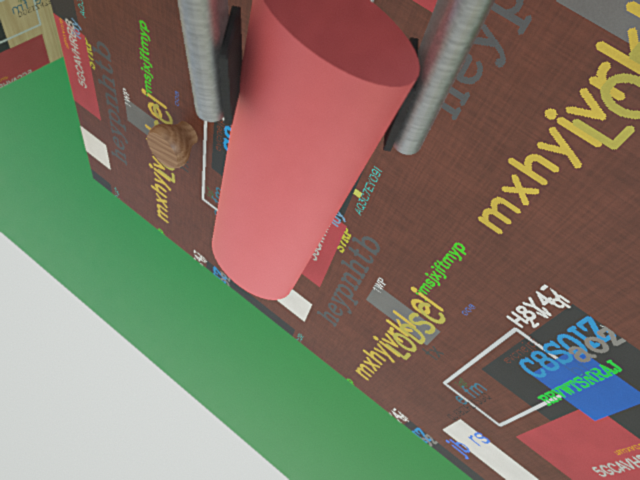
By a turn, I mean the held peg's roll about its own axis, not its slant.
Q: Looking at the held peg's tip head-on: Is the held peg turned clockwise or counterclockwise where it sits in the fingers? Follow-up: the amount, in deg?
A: counterclockwise, 31°
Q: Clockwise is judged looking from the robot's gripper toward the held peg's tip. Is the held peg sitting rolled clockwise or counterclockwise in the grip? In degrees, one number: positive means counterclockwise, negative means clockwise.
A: -31
